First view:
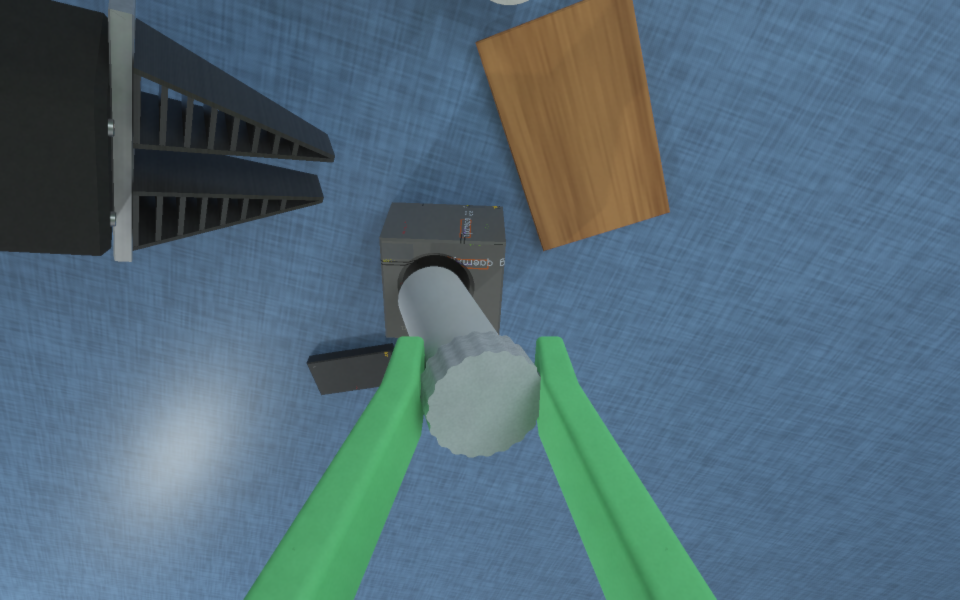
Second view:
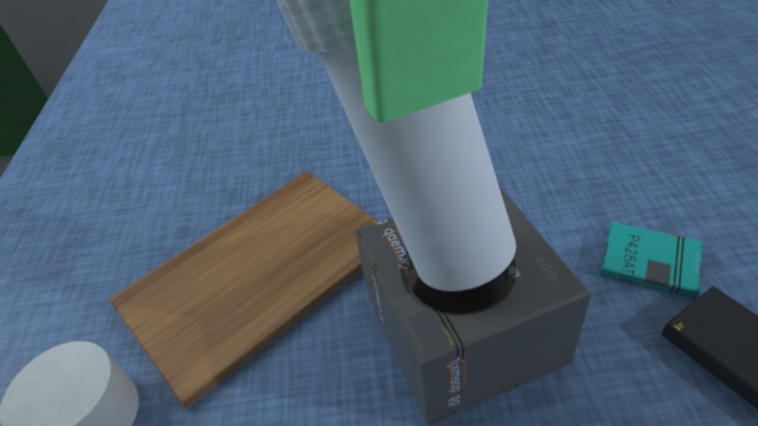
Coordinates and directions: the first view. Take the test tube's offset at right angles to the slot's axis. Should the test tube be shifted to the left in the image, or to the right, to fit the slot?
It should be shifted to the right.
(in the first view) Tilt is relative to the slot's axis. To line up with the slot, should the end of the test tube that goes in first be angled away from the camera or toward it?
toward
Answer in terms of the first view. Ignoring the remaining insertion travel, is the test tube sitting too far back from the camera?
Yes.
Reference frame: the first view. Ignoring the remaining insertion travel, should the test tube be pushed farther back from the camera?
No.
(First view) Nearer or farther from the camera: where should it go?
nearer
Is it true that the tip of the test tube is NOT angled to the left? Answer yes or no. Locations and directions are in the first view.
no
